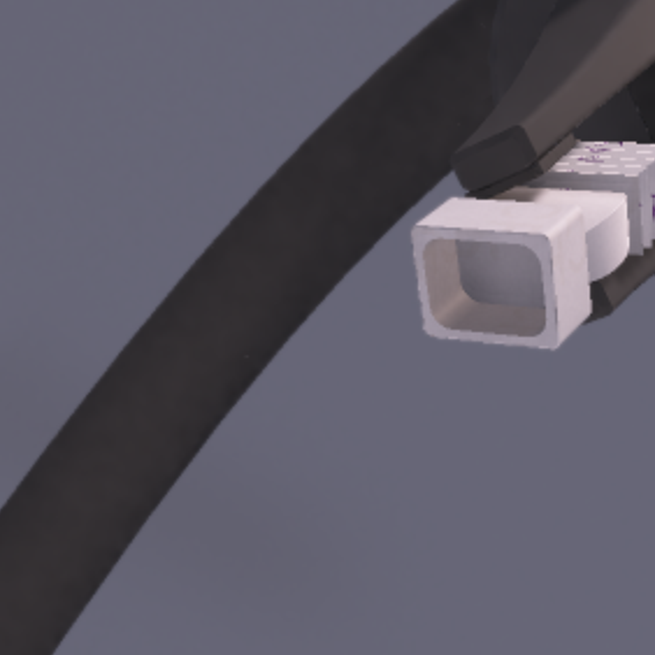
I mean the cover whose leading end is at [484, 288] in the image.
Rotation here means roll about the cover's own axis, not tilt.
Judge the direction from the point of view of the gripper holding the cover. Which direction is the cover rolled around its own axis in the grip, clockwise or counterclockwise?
Counterclockwise
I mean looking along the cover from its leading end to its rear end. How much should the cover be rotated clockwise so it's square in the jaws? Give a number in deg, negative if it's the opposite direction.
-23
